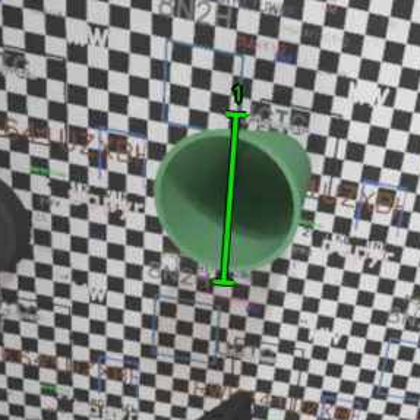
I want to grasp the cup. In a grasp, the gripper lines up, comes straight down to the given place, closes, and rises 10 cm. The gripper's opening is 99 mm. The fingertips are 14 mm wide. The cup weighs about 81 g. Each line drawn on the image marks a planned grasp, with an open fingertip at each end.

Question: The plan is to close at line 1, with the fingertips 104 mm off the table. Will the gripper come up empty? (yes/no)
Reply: no
